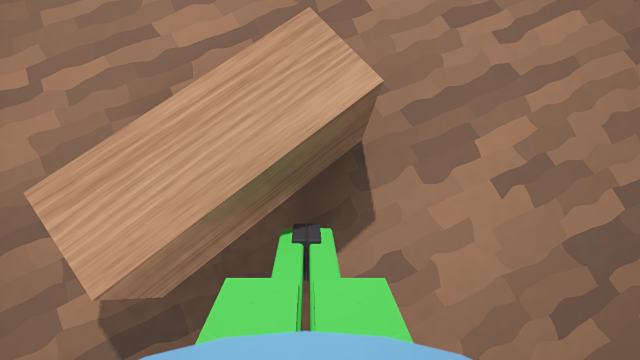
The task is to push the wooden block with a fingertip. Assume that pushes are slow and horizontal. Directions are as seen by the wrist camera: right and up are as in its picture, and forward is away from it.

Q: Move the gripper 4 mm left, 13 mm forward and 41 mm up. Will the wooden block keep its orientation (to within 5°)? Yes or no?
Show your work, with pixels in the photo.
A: The push goes from (306, 242) to (298, 146).
In the photo, it goes mostly up.
The center of mass is at (232, 160). Projected to the push's height, it's at (236, 168).
The push's line passes right of the center of mass.
Pushing up, right of the center of mass, turns it counterclockwise.
Answer: No

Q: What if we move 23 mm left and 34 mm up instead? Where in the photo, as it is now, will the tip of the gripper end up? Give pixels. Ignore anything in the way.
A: (249, 159)
